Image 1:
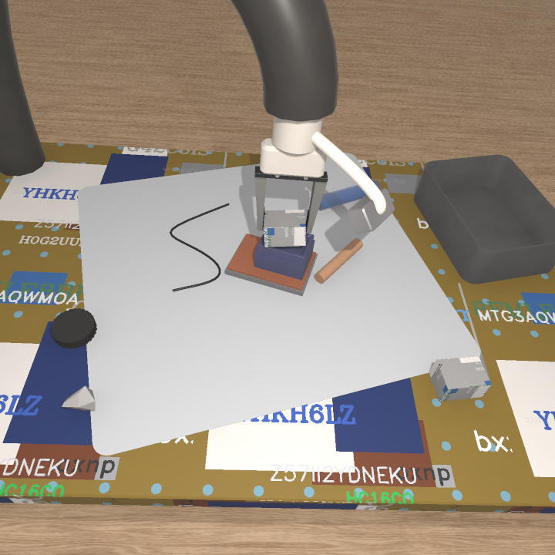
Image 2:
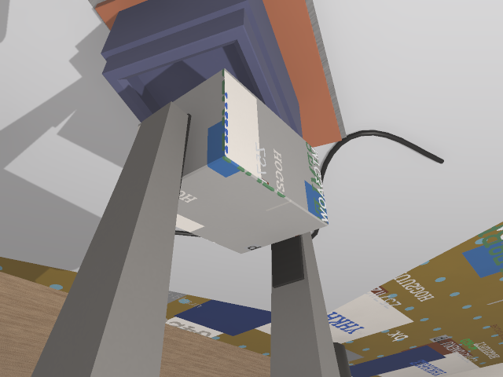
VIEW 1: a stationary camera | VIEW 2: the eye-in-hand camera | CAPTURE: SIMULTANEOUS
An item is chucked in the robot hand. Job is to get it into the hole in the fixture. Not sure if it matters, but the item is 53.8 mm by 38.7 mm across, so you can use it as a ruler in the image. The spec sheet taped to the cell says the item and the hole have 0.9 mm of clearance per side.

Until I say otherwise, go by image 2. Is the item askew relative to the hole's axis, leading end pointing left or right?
left

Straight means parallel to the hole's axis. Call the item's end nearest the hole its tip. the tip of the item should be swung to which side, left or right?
right

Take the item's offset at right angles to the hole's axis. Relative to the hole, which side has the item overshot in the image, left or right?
Right

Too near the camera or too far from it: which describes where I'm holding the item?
Too near the camera.

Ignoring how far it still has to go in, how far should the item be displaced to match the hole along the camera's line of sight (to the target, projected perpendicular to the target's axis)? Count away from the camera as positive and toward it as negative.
+3.8 mm

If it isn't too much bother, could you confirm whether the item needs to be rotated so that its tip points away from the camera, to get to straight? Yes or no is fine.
Yes

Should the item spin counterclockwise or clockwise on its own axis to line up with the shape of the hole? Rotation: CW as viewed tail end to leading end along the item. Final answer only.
clockwise

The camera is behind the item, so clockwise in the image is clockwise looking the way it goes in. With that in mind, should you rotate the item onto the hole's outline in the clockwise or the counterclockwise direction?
Rotate it in the clockwise direction.
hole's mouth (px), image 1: (286, 239)
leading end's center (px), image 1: (285, 237)
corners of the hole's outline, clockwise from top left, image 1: (271, 225), (309, 236), (301, 254), (262, 243)
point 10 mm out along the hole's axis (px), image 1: (287, 234)
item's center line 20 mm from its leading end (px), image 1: (284, 225)
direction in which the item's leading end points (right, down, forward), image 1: [0.03, 0.73, 0.68]
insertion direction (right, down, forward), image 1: [-0.09, 0.70, 0.71]
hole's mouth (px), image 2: (212, 123)
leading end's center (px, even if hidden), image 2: (233, 137)
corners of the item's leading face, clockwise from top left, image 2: (140, 123), (224, 68), (315, 150), (239, 184)
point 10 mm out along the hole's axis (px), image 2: (210, 142)
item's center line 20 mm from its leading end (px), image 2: (234, 185)
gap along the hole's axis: 10.6 mm
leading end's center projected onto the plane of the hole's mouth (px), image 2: (234, 118)
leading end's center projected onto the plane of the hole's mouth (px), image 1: (284, 243)

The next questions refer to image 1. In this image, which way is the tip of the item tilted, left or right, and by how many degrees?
Right, 7.2 degrees

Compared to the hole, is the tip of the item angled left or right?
Right.
